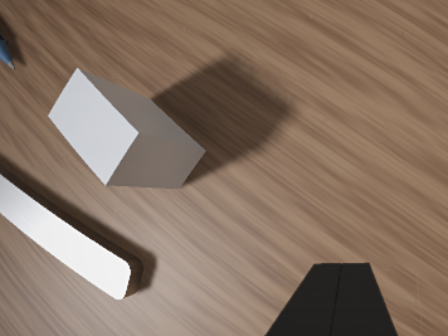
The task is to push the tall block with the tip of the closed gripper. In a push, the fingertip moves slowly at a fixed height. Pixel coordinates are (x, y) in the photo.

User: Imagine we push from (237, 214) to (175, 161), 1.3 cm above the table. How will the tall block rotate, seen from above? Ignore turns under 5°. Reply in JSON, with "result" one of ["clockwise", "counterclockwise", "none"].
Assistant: {"result": "none"}
